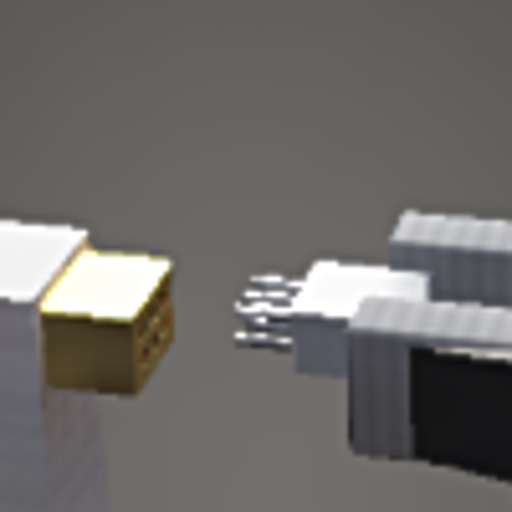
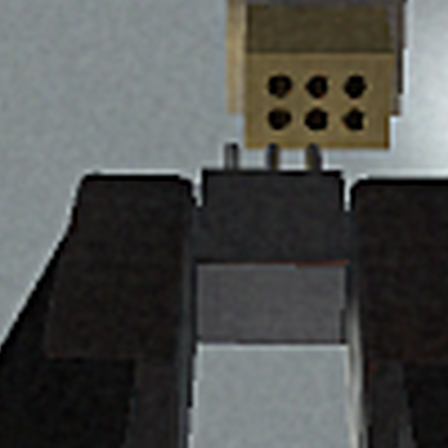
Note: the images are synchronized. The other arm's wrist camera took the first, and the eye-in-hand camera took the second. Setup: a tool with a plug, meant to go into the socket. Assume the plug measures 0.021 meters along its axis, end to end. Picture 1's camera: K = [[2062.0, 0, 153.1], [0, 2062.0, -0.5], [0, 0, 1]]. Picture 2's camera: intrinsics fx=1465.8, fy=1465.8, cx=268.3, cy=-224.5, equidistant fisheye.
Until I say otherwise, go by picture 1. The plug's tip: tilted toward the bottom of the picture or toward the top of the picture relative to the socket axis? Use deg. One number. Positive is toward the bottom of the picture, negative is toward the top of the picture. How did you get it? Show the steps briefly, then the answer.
Tip at (246, 310)
10 mm back along its center line: (330, 319)
If it were straight, that would be at (330, 319)
The difference has a component of 0.0 px toward the bottom of the picture
At about 8.89 px/mm, that's 0.0 / 8.89 = 0.0 mm
Its tail end leans asin(0.0 / 10) = 0° that way
So: 0
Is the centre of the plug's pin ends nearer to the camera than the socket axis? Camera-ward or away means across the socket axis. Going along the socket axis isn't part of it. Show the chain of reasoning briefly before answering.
Picture 1: tip at (246, 310), socket at (153, 328)
Picture 2: tip at (272, 167), socket at (317, 103)
Let g be the gap along the axis, d the offset away from picture 1's camera, and s the offset downward in picture 1
s ≈ -3.2 mm
In picture 1 it looks 10.4 mm out along the axis: 0.95 g + 0.31 d = 10.4
In picture 2 it looks -4.2 mm across the axis (right is positive): -0.83 d + 0.56 s = -4.2
Solving: g = 10.0 mm, d = 2.9 mm
So: no
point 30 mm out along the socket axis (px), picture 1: (410, 357)
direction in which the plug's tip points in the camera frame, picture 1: [-0.95, -0.05, 0.32]
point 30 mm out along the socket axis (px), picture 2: (326, 286)
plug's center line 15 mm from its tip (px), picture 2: (271, 262)
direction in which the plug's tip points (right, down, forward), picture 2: [0.01, -0.26, 0.97]
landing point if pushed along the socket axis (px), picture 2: (273, 114)
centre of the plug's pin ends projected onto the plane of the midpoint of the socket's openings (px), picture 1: (164, 302)
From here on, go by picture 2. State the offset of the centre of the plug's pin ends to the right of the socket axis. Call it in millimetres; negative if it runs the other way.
-4.2
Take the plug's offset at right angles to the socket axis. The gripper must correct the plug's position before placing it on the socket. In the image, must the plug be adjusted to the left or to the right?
To the right
